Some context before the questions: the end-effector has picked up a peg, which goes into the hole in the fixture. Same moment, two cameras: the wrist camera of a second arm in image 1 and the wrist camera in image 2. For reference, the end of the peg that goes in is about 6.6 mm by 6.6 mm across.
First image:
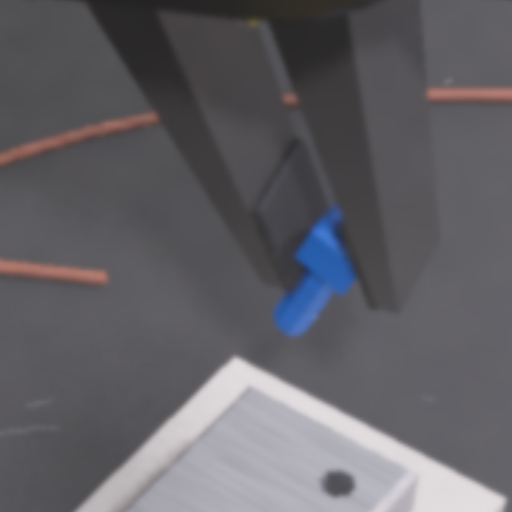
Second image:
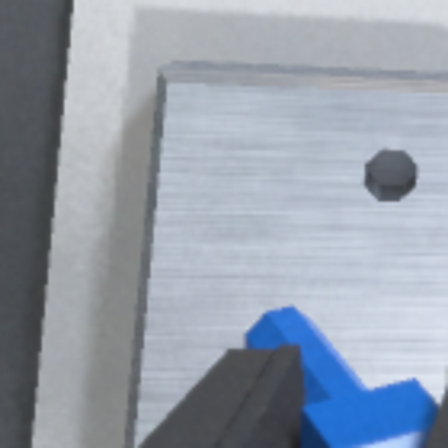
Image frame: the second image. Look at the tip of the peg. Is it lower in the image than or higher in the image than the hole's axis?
Lower
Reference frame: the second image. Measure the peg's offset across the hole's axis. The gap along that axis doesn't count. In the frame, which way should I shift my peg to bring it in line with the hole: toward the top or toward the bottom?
top
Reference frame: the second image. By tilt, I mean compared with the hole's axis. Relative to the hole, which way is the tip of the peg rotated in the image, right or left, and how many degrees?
Left, 24 degrees
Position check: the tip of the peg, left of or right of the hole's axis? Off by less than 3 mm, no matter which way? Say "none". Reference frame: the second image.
Left
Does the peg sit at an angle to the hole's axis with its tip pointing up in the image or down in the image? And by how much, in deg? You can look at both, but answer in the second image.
Up, 9 degrees
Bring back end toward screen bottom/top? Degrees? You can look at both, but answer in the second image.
Toward screen top, 9°
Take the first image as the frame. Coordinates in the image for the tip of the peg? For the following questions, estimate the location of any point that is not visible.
(291, 318)
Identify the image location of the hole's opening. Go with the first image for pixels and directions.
(337, 483)
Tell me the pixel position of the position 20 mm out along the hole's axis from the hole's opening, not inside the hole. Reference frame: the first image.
(345, 413)
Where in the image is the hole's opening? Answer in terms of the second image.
(390, 175)
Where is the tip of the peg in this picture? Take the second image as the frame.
(277, 337)
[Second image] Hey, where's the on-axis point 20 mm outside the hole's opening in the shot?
(383, 207)
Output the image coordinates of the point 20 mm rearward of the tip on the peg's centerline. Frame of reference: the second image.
(345, 430)
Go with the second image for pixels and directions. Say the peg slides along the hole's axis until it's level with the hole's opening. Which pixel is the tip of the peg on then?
(322, 232)
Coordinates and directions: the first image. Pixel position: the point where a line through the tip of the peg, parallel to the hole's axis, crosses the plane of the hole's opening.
(280, 488)
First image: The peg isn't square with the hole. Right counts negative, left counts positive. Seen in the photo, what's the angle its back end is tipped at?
-17°
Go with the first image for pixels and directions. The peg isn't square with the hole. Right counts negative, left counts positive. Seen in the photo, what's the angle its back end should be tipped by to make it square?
17°
